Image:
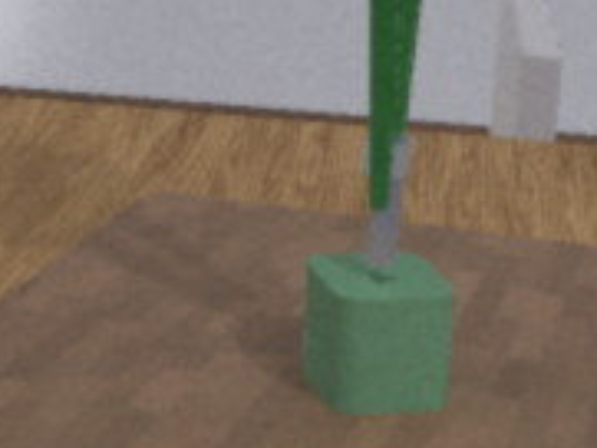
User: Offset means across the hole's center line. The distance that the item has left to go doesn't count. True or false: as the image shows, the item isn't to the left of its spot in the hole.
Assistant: False
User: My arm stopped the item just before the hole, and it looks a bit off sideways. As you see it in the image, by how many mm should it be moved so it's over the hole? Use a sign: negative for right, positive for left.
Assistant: -2 mm
